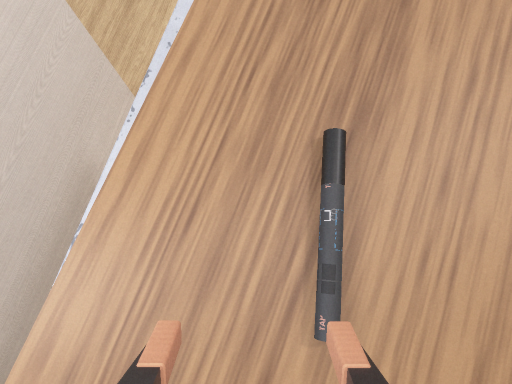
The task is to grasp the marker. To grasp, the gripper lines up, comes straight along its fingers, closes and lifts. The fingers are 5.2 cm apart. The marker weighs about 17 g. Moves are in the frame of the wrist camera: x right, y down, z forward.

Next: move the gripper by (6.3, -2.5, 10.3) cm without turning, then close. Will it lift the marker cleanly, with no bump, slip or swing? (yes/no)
yes
